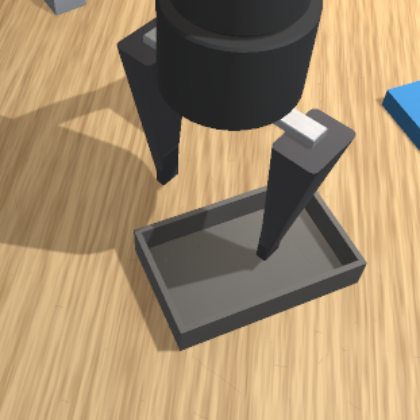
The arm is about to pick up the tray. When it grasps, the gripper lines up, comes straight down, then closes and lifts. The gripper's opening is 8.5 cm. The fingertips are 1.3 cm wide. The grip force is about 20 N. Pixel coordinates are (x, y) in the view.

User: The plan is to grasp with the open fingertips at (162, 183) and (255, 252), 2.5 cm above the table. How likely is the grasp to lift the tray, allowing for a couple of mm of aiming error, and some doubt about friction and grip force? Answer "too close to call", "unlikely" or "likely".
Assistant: too close to call
